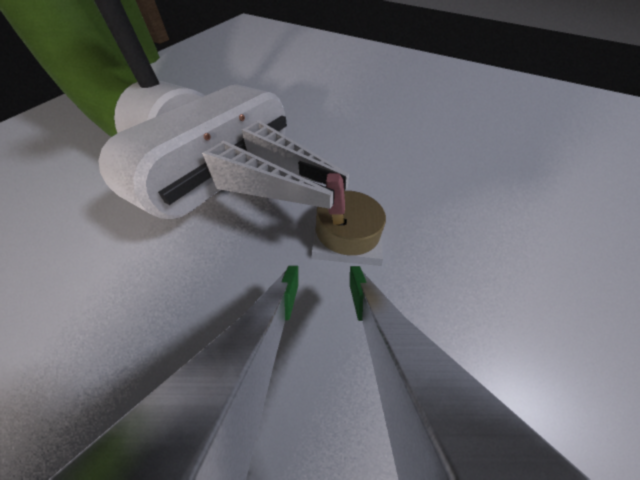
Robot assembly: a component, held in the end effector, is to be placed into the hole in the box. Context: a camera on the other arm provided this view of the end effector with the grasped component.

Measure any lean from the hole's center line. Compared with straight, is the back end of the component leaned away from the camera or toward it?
Toward the camera
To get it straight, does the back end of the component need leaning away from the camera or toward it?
Away from the camera
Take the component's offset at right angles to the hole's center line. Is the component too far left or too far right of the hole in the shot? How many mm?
Left, 2.3 mm
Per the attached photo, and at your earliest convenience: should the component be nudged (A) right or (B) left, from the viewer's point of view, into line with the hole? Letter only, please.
A
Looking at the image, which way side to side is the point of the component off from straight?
Right
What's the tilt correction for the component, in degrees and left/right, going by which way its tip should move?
11° left
